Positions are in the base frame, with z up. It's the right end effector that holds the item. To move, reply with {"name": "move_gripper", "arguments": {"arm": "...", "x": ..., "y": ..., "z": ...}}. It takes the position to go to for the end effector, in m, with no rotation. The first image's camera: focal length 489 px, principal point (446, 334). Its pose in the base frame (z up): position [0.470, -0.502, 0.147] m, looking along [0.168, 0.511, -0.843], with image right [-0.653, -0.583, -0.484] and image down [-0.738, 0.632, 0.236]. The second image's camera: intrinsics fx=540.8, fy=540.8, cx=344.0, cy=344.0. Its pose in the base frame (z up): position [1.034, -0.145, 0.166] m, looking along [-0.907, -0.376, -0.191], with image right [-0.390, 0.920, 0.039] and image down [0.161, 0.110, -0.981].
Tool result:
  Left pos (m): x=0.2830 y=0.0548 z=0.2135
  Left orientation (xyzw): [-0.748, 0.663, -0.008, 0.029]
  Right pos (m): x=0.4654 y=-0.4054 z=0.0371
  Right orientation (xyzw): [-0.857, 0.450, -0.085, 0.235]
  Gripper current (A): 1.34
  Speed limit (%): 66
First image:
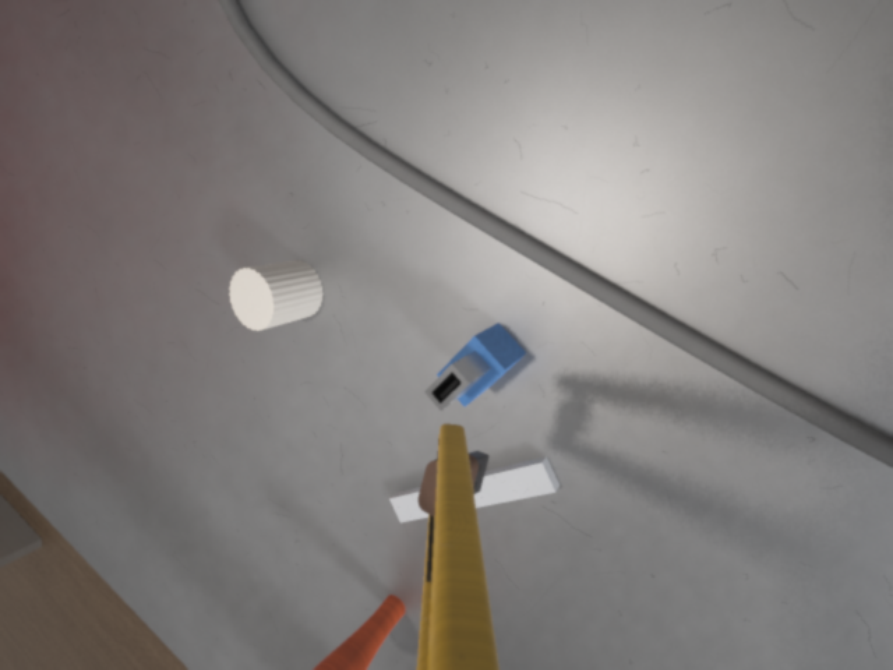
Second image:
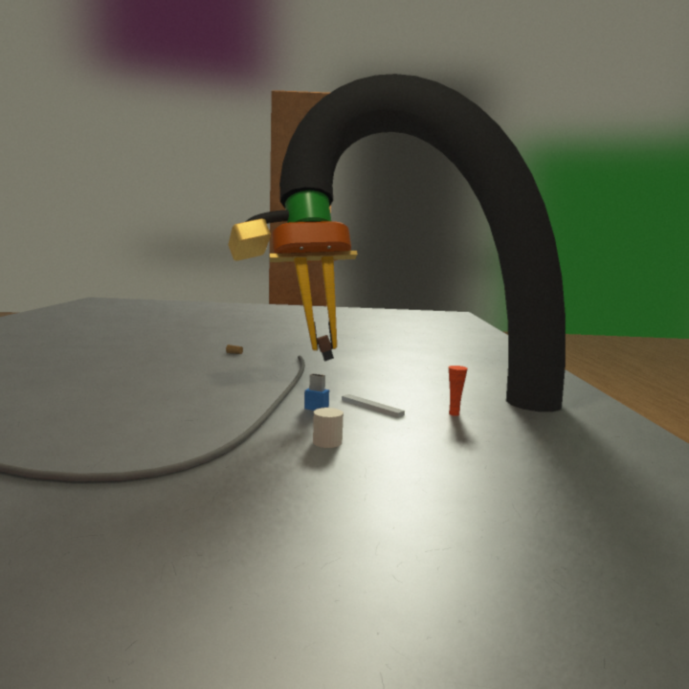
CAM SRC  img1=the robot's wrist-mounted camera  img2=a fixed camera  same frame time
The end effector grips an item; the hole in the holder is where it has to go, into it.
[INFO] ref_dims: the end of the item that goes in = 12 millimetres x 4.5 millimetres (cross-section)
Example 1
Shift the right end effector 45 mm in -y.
{"name": "move_gripper", "arguments": {"arm": "right", "x": 0.4654, "y": -0.4504, "z": 0.0371}}
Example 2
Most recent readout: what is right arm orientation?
[-0.857, 0.450, -0.085, 0.235]
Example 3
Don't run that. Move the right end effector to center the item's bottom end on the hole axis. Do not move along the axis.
{"name": "move_gripper", "arguments": {"arm": "right", "x": 0.4925, "y": -0.4072, "z": 0.0371}}
